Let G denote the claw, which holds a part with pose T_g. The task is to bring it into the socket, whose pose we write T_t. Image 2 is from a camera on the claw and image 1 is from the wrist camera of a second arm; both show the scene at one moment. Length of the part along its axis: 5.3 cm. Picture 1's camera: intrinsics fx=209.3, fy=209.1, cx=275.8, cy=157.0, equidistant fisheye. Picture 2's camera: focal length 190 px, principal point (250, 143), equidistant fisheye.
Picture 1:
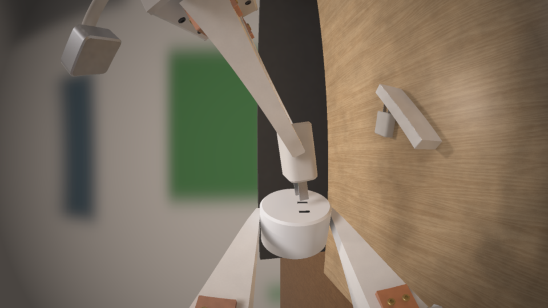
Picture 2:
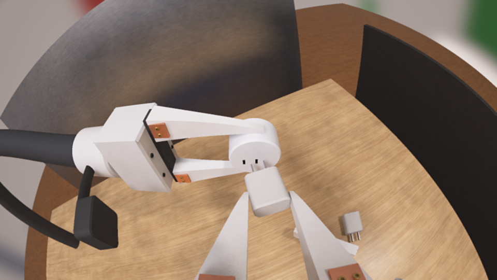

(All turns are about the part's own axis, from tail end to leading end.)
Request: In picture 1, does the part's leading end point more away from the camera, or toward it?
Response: Away

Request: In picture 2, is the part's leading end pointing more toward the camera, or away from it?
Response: Away

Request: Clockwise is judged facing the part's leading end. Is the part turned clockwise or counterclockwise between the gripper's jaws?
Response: Clockwise

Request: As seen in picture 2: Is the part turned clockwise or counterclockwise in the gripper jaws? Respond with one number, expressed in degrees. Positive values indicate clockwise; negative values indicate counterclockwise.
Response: -11.3
